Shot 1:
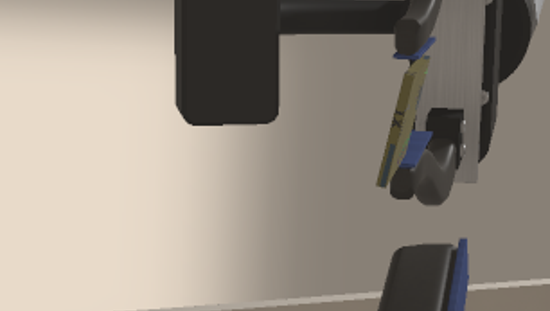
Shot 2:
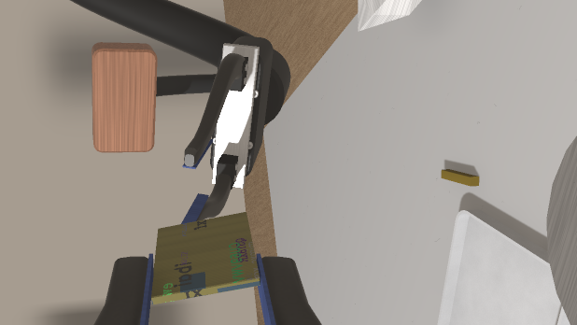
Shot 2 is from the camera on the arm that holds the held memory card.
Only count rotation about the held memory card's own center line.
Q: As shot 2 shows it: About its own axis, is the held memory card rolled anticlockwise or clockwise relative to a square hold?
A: Anticlockwise
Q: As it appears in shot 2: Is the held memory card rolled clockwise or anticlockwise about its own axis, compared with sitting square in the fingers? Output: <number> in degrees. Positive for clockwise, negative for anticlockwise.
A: -12.1
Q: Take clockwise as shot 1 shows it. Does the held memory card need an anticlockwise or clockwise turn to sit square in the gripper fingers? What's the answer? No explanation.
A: Anticlockwise
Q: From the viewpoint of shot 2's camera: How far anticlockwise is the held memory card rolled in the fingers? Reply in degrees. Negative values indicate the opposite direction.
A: 12.1
